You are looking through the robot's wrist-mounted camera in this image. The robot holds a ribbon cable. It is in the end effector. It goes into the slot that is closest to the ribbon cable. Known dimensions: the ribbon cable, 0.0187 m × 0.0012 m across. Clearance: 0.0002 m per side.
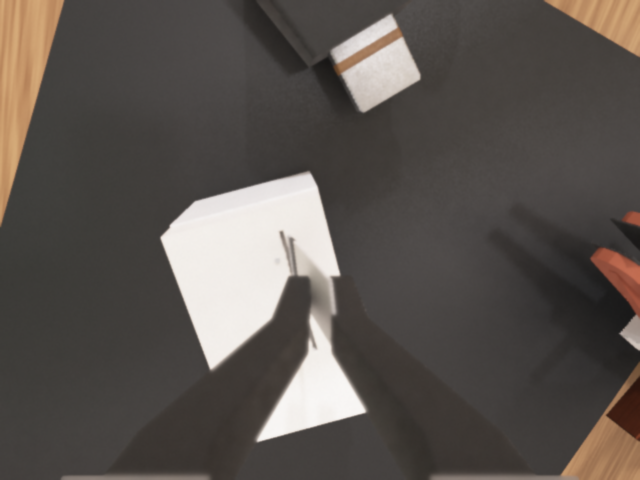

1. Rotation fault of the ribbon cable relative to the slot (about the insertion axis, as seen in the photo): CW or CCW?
CW
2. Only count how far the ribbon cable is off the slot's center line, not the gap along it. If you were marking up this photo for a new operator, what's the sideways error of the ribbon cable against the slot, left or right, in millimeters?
Right, 1.2 mm
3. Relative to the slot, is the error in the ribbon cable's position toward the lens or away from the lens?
Away from the lens
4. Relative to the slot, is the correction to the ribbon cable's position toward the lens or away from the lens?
Toward the lens
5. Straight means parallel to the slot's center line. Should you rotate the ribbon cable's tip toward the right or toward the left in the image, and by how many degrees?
Toward the right, 10°
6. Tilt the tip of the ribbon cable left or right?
Right
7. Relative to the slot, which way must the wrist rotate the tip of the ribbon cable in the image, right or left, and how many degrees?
Right, 10 degrees
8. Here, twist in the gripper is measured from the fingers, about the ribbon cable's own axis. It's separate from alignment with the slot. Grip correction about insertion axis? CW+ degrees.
+7°
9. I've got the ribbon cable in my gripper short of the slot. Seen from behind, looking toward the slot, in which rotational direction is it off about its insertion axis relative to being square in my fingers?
Counter-clockwise
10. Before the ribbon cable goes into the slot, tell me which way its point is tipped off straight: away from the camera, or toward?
Away
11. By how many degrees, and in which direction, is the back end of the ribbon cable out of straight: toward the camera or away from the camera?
3°, toward the camera
